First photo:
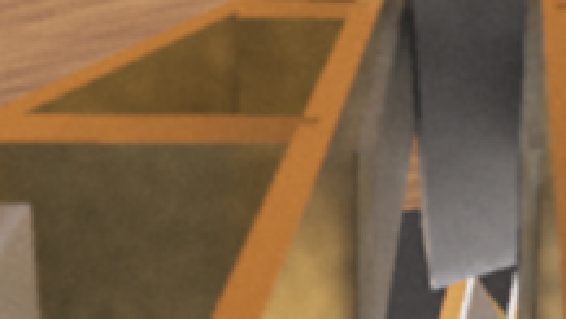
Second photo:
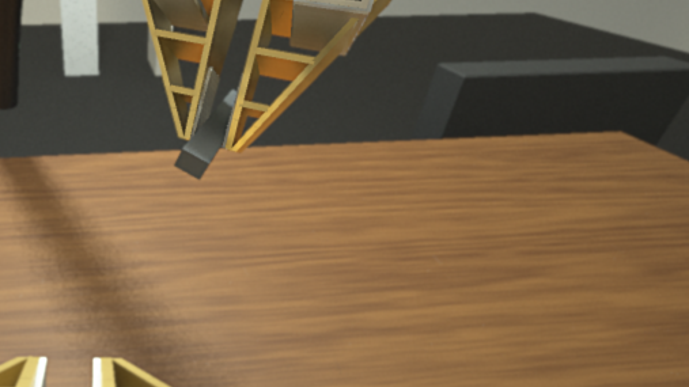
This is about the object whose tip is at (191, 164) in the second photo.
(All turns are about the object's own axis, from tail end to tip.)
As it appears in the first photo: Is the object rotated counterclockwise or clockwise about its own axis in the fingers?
Counterclockwise

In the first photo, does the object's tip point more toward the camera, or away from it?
Away

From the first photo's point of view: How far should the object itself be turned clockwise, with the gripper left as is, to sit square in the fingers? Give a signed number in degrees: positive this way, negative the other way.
16
